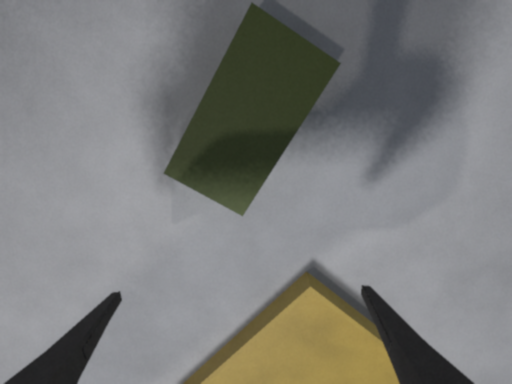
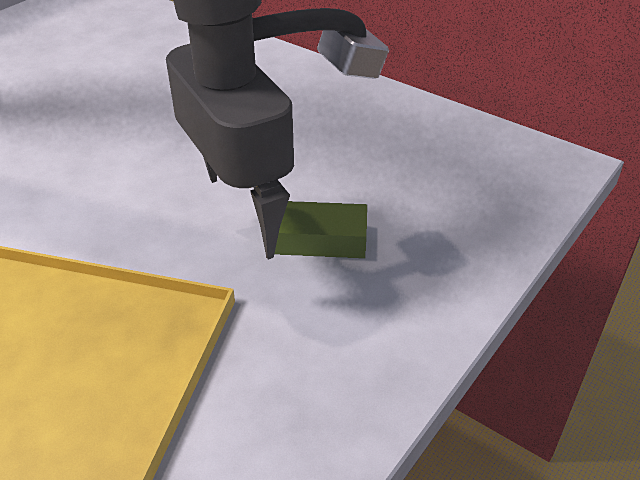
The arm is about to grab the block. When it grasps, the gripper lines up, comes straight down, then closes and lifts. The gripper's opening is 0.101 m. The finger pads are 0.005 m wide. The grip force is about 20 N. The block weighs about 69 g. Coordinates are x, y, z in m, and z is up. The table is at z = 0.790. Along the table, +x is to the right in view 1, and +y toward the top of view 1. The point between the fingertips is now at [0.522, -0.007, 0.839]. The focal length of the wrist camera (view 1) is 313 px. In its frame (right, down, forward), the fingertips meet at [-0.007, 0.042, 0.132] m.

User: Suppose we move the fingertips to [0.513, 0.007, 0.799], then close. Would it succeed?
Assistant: No.

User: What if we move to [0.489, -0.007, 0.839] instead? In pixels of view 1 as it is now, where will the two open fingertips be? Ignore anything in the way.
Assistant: [43, 294] and [281, 288]
